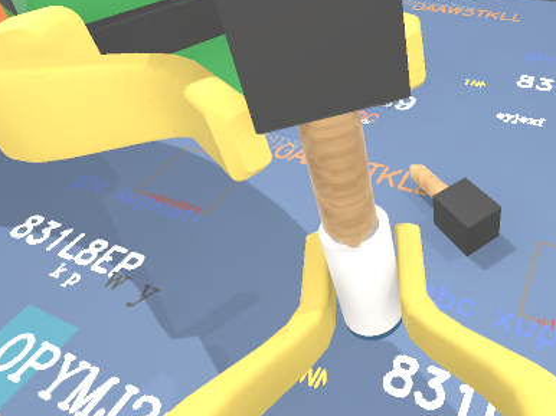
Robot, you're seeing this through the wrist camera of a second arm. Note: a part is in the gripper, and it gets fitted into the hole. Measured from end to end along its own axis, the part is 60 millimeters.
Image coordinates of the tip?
(354, 242)

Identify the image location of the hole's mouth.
(353, 225)

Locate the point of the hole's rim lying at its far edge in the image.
(349, 209)

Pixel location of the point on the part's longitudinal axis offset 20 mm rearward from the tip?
(336, 156)

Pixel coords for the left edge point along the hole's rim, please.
(328, 232)

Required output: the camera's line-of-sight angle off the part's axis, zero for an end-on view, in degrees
46

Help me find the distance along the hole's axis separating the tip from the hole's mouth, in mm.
0.7

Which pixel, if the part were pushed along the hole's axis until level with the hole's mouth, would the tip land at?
(355, 245)

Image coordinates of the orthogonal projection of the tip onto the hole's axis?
(353, 223)

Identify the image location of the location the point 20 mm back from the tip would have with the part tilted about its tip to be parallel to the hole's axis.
(333, 157)

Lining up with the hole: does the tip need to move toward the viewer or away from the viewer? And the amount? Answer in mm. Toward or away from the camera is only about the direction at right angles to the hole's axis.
5.3 mm away

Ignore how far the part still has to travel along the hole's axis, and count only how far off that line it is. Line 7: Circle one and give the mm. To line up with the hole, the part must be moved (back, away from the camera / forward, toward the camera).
Back, away from the camera, 5.3 mm

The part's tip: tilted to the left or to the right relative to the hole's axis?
left

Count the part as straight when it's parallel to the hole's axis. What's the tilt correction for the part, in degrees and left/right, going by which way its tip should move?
2° right

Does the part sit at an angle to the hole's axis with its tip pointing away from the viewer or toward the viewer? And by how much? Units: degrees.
1° toward
